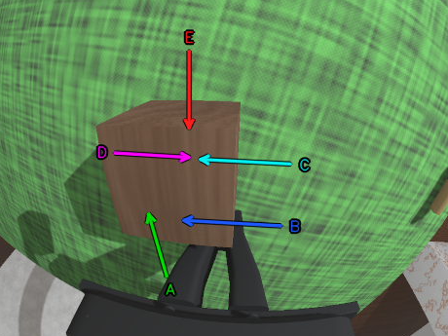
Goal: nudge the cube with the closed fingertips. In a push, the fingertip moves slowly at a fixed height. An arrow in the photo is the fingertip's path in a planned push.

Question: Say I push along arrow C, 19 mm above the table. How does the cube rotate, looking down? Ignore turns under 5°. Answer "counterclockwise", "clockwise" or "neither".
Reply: neither
